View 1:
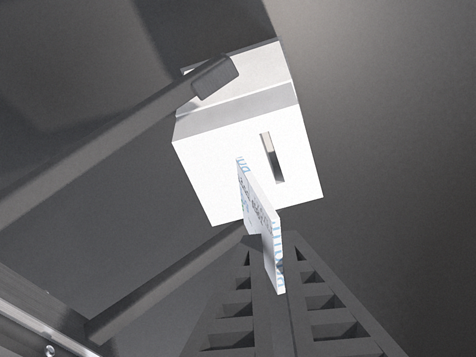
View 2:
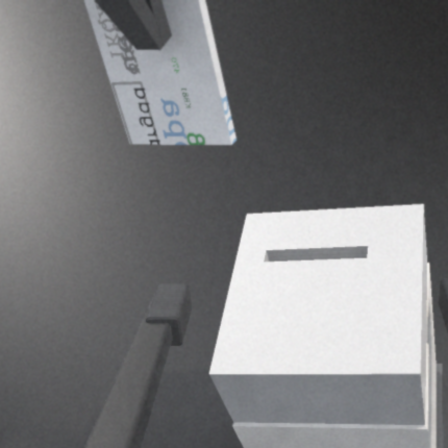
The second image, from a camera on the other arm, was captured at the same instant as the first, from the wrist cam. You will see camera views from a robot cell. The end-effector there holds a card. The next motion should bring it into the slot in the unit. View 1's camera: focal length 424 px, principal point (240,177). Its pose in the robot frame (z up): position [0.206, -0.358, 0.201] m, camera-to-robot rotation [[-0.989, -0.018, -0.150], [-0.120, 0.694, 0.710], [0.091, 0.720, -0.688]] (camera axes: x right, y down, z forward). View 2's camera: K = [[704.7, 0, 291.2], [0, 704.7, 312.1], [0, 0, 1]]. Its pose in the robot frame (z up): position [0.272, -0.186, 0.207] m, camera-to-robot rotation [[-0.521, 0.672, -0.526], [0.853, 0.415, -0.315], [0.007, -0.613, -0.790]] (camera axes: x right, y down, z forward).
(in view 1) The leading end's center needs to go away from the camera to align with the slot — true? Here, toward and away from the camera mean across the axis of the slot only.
Yes

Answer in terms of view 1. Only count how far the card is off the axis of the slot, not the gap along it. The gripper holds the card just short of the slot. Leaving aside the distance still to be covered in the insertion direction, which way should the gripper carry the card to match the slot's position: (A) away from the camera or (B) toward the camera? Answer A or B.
A

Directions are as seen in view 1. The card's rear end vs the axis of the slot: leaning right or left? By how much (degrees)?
14° right

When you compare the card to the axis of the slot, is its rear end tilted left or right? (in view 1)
Right

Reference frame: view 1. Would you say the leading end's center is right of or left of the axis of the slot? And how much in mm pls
11.5 mm left

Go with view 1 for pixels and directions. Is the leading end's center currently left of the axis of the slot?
Yes

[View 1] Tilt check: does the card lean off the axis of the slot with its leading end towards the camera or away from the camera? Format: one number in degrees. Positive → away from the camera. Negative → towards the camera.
3

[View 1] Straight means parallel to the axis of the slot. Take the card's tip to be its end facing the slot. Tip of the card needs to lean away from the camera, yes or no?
No

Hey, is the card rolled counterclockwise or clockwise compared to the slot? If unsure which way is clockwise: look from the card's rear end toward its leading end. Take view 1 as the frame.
Clockwise

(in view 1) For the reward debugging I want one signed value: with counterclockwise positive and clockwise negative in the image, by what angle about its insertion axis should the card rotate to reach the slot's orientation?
12°

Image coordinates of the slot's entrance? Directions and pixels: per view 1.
(272,158)

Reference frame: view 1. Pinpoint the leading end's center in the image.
(243,191)

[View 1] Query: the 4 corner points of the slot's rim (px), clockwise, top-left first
(258,133), (268,130), (285,182), (275,184)

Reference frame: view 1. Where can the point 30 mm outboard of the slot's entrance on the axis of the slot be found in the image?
(280,205)

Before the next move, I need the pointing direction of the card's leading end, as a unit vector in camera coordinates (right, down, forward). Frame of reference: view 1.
[-0.26, -0.48, 0.83]

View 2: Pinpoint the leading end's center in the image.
(181,142)

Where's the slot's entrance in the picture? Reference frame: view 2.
(315,254)

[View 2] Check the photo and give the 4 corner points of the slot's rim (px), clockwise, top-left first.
(265,250), (368,245), (367,258), (263,262)

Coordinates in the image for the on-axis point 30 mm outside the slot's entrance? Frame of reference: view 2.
(292,158)

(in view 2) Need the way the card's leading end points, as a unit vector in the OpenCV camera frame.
[0.16, 0.80, 0.58]

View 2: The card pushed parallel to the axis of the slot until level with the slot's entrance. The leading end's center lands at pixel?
(235,280)

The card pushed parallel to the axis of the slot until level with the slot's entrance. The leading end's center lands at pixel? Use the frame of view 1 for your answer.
(239,124)

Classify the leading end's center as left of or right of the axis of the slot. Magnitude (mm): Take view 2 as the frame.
21.0 mm left

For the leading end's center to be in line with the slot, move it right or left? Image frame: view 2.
Right
